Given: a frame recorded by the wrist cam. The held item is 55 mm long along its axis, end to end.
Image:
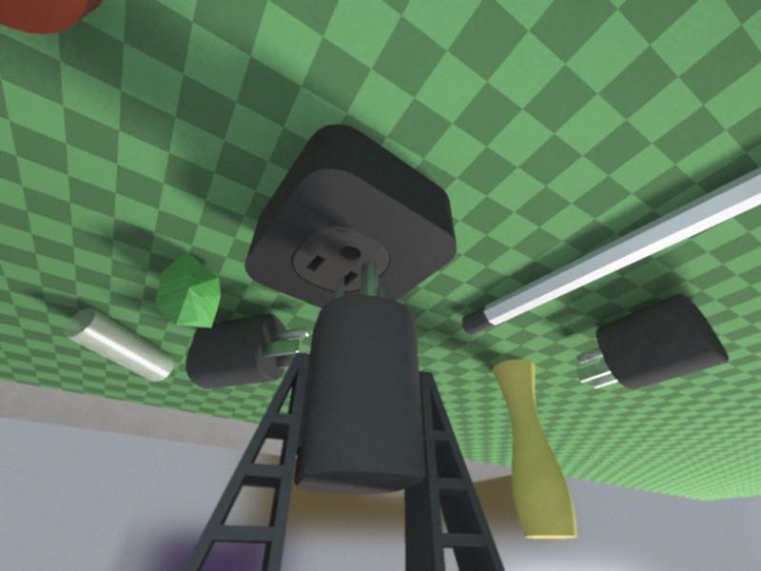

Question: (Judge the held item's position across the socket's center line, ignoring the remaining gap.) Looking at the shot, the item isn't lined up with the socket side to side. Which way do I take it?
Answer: Left

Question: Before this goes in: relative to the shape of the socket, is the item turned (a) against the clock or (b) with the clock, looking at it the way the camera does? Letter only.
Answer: a

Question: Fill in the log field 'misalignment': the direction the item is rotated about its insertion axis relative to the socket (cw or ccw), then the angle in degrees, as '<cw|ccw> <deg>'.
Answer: ccw 19

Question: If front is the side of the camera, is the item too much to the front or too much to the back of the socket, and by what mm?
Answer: Too much to the front, 4 mm.

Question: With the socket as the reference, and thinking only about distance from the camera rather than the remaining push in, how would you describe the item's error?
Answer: Closer to the camera than the target

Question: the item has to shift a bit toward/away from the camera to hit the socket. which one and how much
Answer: away, 4 mm
